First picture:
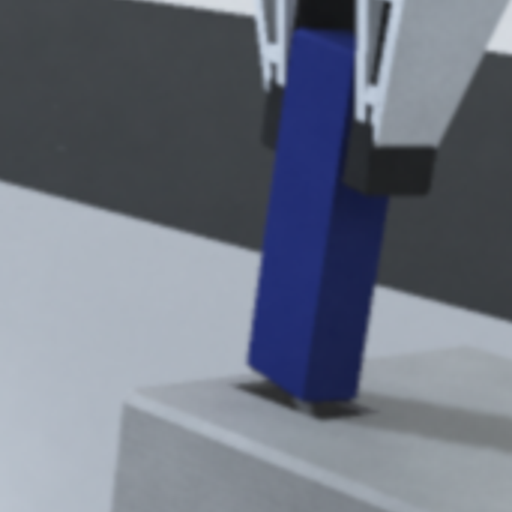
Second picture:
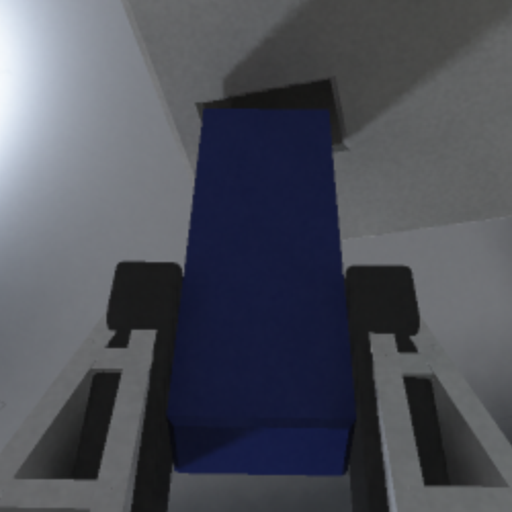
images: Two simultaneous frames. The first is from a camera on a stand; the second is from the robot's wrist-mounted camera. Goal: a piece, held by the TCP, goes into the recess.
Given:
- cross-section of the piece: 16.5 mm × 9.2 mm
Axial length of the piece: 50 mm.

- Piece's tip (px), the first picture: (300, 384)
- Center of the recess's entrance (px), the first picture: (303, 398)
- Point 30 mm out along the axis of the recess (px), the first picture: (330, 193)
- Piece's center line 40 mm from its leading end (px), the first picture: (341, 110)
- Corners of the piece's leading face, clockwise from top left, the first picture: (251, 368), (297, 367), (350, 400), (303, 402)
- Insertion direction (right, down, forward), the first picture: [-0.10, 0.94, 0.34]
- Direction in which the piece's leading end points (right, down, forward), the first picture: [-0.11, 0.92, 0.38]
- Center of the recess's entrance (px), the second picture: (273, 126)
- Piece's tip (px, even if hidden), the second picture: (265, 135)
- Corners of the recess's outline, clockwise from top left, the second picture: (201, 106), (330, 81), (343, 146), (222, 166)
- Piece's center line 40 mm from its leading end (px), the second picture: (262, 367)
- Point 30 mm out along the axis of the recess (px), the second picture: (261, 279)
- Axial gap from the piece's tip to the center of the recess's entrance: 1.9 mm
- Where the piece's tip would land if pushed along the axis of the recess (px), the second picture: (266, 127)
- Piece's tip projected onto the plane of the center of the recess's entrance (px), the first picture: (298, 396)
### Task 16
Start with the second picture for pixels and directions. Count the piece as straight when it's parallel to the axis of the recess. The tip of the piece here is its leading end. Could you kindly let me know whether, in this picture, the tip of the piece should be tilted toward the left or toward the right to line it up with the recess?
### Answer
The tip should be tilted toward the right.
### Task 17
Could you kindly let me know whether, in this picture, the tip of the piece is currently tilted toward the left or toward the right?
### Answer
The tip is tilted toward the left.
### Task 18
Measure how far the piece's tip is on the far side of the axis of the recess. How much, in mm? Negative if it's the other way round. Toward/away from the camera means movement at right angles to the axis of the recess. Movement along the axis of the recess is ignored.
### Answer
+0.3
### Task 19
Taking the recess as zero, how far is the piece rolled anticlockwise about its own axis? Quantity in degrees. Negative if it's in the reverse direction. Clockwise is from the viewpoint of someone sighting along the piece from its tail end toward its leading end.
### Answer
-14
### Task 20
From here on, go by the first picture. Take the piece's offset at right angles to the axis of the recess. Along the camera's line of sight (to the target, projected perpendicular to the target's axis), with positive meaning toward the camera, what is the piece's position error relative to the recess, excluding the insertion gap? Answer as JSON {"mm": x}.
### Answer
{"mm": -0.7}
